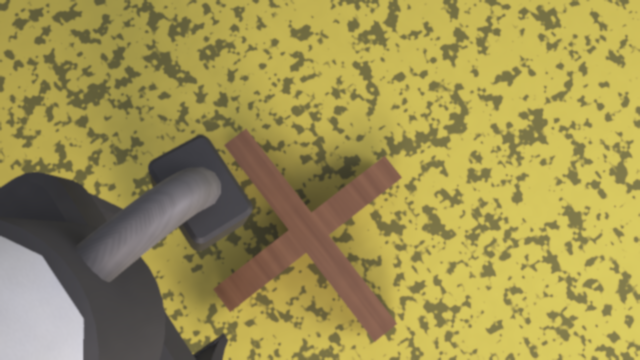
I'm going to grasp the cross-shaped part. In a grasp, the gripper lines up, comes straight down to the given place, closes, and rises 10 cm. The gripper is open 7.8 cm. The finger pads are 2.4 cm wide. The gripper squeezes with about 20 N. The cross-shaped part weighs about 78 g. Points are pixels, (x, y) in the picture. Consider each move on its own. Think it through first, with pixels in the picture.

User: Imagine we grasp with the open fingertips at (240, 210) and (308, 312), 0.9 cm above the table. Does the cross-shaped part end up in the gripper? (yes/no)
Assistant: Way in: clear.
The fingers overlap it by 2.0 cm from their tips.
Width at the pads: 1.7 cm
Once gripped, the pads press on it head-on.
Weight: about 78 g
Center of mass: (309, 233), 2.8 cm horizontally from the middle of where it's gripped
The pads can hold that.
Answer: yes

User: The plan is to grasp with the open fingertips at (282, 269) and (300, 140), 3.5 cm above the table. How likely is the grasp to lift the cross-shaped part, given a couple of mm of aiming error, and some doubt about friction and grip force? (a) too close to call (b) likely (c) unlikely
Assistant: Way in: clear.
Between the pads: nothing. They close 0.6 cm short of it.
Answer: c

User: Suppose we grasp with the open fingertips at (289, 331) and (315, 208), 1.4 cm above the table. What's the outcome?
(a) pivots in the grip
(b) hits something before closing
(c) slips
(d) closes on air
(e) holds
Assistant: Way in: a finger hits the cross-shaped part at (304, 204).
Answer: b

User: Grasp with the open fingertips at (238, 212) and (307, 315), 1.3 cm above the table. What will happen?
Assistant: Way in: clear.
The fingers overlap it by 1.6 cm from their tips.
Width at the pads: 1.8 cm
Once gripped, the pads press on it head-on.
Weight: about 78 g
Center of mass: (309, 233), 3.0 cm horizontally from the middle of where it's gripped
The pads can hold that.
Answer: It's held firmly, and lifts cleanly.

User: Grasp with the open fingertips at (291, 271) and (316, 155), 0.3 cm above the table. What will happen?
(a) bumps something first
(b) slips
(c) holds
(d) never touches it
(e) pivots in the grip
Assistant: Way in: a finger hits the cross-shaped part at (269, 270).
Answer: a

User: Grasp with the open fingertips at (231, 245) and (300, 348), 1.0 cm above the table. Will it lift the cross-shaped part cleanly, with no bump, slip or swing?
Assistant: Way in: clear.
The fingers overlap it by 1.9 cm from their tips.
Width at the pads: 2.1 cm
Once gripped, the pads press on it head-on.
Weight: about 78 g
Center of mass: (309, 233), 4.5 cm horizontally from the middle of where it's gripped
The pads can hold that.
Answer: Yes.
